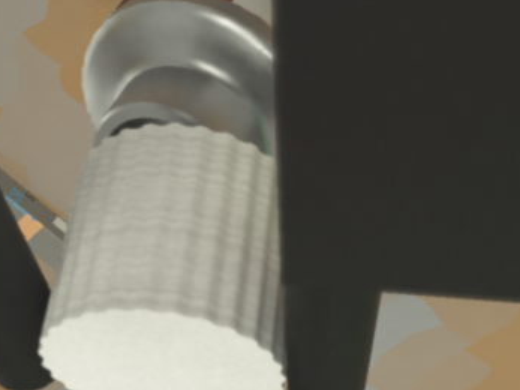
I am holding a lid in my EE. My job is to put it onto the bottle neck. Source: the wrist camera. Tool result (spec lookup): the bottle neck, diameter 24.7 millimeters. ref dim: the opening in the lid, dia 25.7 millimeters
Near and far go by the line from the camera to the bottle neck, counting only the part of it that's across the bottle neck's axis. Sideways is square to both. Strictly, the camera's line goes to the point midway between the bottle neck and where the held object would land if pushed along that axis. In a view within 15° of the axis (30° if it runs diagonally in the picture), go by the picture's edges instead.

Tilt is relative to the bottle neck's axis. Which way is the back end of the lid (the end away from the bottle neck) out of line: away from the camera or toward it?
Away from the camera

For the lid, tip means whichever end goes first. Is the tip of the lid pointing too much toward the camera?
Yes

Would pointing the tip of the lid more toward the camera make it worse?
Yes

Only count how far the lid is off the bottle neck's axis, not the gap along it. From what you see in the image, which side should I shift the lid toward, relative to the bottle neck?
The left

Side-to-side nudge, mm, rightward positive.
-4.6 mm

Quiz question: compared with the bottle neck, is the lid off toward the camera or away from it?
Toward it

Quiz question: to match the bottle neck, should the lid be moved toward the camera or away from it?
Away from it

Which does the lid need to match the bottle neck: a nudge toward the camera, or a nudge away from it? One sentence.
It needs a nudge away from the camera.

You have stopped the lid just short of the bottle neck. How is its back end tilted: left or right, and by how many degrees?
Right, 17°

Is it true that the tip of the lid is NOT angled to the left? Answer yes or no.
no
